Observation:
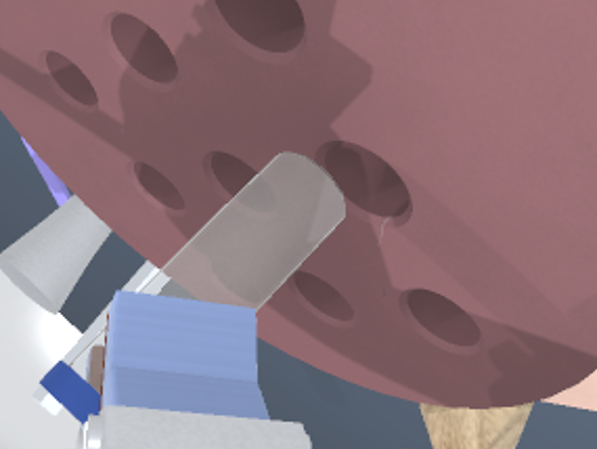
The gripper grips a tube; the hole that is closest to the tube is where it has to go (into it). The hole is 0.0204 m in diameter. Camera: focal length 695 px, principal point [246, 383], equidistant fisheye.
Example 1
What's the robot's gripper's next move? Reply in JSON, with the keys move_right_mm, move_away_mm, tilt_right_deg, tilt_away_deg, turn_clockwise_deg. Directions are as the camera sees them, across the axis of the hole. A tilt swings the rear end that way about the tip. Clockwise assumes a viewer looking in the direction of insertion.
{"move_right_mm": 7.7, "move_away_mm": 3.6, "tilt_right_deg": 4, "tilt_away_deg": -3, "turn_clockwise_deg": 0}
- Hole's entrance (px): [362, 185]
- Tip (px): [312, 185]
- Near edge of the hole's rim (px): [381, 164]
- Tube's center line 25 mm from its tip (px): [226, 272]
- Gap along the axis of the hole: 10 mm
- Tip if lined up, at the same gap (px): [336, 217]
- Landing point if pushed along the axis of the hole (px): [339, 154]
